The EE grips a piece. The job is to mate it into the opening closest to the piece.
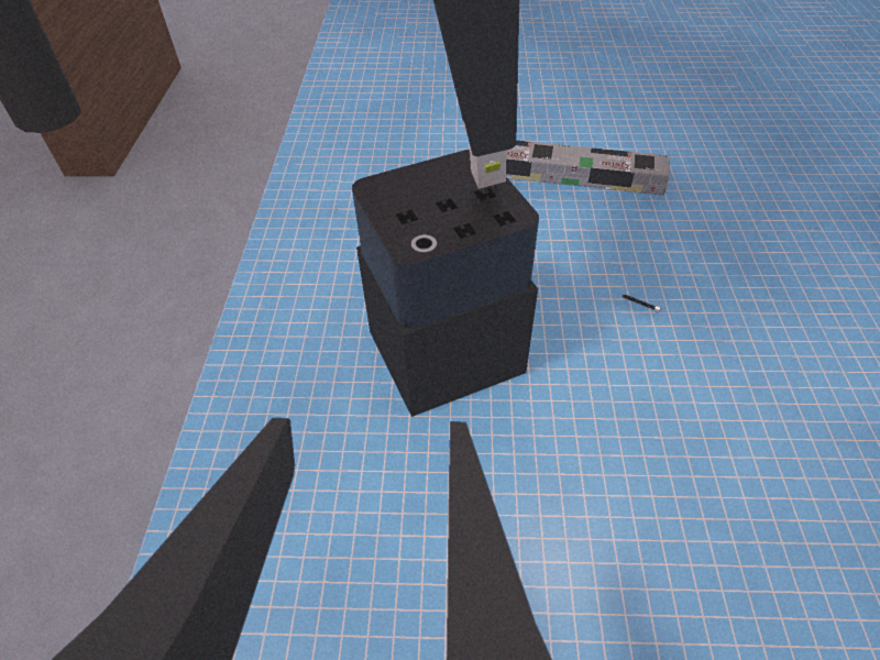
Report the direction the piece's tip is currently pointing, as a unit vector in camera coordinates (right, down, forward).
[0.08, 0.50, 0.86]

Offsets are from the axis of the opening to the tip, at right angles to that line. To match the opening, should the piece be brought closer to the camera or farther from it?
Closer

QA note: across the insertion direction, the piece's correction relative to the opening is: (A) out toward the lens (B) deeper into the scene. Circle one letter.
A

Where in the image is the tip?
(488, 187)

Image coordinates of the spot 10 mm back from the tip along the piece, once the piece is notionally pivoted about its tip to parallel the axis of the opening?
(489, 167)

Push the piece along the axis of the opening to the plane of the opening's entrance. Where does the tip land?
(488, 189)

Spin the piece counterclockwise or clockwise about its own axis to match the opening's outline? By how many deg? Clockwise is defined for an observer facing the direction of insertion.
Can't tell exactly from this view: somewhere between 13 degrees clockwise and 15 degrees counterclockwise. I'd look again from closer, or from another side.

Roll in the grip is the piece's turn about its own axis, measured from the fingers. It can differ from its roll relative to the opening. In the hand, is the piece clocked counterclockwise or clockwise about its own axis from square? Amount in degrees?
Can't tell exactly from this view: somewhere between 2 degrees clockwise and 26 degrees counterclockwise. I'd look again from closer, or from another side.

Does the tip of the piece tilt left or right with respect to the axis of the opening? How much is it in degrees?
right, 3 degrees

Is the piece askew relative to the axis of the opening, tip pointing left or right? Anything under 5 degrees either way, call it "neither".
neither

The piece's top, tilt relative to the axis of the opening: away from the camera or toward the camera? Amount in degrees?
toward, 11 degrees

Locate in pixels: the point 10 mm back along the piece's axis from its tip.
(488, 170)

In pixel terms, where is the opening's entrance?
(484, 194)
